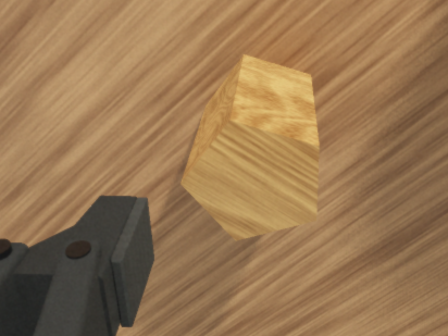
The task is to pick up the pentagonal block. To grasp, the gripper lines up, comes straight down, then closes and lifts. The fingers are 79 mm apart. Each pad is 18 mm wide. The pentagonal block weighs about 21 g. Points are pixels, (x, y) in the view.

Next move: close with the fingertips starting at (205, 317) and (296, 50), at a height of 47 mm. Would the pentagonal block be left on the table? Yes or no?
Yes
